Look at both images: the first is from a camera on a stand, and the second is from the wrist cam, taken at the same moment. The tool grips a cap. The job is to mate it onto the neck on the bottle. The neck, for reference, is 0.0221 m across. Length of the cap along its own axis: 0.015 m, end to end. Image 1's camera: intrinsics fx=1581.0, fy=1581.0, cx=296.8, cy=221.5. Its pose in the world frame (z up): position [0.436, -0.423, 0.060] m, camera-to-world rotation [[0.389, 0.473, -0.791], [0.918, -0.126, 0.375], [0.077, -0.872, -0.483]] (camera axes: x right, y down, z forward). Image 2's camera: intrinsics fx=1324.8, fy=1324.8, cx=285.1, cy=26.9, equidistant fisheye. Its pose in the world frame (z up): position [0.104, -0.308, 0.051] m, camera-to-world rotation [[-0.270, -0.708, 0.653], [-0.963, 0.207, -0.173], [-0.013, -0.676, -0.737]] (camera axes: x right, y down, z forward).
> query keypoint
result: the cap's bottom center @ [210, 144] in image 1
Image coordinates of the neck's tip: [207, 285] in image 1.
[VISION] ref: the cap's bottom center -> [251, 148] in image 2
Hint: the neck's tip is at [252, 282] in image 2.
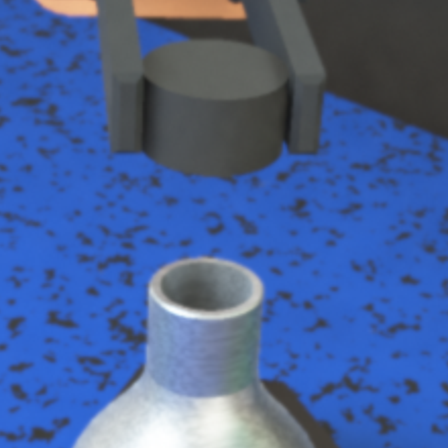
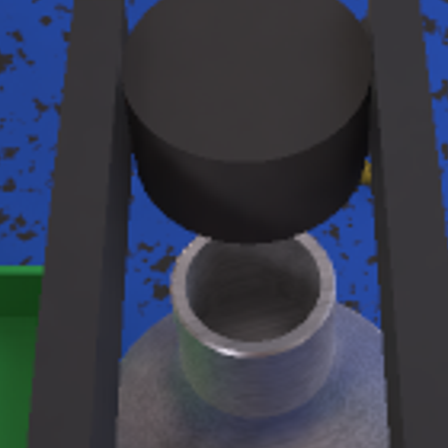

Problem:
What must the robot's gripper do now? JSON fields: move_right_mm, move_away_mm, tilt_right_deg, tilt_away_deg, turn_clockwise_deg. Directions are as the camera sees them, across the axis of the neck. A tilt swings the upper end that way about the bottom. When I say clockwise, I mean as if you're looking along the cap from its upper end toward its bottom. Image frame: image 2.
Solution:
{"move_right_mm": -0.7, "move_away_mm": 0.5, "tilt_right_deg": 0, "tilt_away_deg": 0, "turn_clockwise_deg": 0}
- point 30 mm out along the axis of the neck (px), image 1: [215, 146]
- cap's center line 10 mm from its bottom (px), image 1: [213, 94]
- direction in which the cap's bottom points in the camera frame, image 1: [-0.08, 0.87, 0.48]
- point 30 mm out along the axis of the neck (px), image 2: [244, 145]
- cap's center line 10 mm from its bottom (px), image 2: [248, 92]
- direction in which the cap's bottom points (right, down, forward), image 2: [0.01, 0.68, 0.74]
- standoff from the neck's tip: 30.1 mm
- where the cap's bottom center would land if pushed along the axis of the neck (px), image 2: [258, 285]
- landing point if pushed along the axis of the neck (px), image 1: [202, 284]
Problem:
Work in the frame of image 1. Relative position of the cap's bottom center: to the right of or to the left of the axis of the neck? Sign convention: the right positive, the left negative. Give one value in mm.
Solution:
-0.8
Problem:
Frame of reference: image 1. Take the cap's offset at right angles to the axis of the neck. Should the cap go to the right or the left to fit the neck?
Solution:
It should go to the right.
